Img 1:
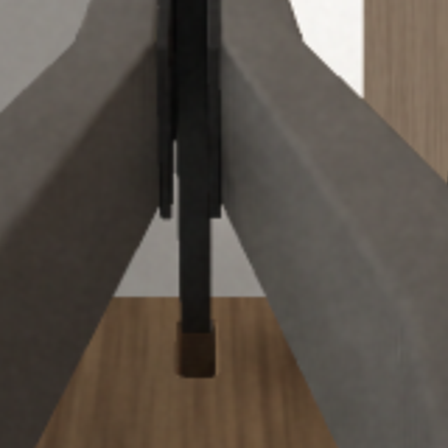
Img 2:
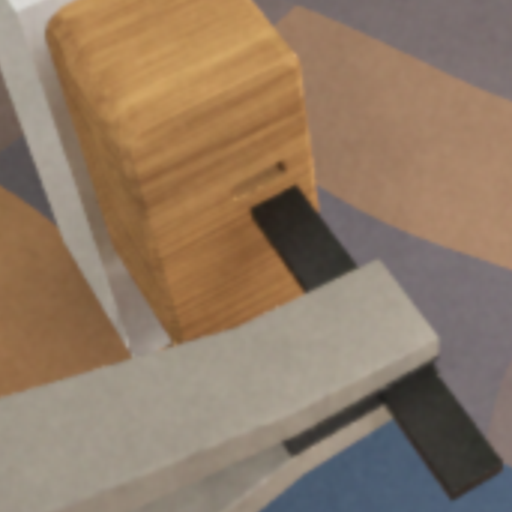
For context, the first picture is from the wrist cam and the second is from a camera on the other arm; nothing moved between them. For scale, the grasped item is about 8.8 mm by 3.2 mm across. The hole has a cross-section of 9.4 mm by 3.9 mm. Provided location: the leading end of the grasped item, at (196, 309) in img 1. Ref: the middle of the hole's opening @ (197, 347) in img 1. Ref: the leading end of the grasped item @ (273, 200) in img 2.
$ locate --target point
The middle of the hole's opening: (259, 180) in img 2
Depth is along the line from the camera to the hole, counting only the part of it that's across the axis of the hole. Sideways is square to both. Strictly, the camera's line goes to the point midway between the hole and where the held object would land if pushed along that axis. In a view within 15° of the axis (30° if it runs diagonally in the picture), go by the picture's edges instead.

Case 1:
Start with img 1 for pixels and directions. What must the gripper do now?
It's lined up and straight, so push it straight in.
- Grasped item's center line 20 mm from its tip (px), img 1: (193, 141)
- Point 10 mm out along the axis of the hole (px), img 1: (195, 267)
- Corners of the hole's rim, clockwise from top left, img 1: (179, 320), (215, 320), (215, 375), (178, 375)
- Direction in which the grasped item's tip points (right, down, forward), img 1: [0.03, 0.93, 0.37]
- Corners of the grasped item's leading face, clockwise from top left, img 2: (249, 207), (296, 182), (298, 194), (251, 218)
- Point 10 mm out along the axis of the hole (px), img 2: (290, 222)
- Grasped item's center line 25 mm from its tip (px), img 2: (354, 312)
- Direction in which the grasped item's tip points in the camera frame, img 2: [-0.50, -0.65, 0.57]
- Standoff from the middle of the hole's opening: 4.8 mm
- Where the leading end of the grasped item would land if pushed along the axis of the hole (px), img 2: (259, 180)
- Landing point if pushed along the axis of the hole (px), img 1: (197, 347)
